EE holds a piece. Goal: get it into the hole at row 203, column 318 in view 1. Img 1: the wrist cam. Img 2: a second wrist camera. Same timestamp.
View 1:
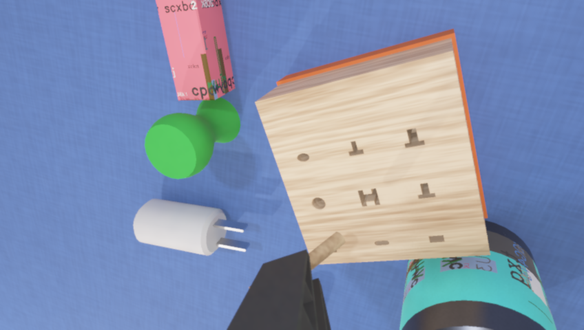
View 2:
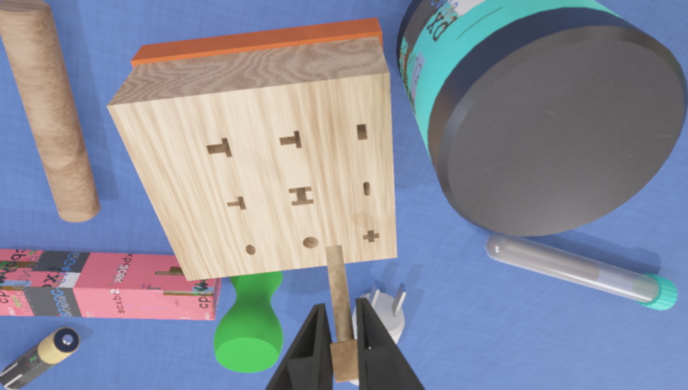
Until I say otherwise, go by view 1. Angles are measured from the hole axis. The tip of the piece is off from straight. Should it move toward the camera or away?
away

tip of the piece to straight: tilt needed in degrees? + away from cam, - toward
+23°

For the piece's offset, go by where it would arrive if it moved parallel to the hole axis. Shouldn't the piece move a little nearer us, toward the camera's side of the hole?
Yes

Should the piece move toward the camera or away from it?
toward

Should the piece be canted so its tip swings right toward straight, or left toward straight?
Left

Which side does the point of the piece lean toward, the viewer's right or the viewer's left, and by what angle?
The viewer's right, 25°

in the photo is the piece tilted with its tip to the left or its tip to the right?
right

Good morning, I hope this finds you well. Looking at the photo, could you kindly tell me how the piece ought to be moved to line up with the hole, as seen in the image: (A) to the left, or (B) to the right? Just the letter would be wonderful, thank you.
A
